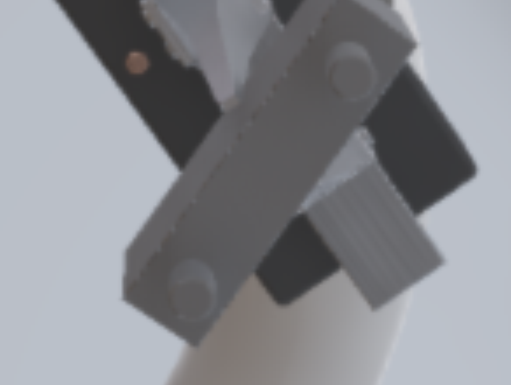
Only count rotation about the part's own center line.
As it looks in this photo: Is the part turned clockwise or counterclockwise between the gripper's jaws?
counterclockwise
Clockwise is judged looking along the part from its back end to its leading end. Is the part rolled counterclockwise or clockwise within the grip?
clockwise
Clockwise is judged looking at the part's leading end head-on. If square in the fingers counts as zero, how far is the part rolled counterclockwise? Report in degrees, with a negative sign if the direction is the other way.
19
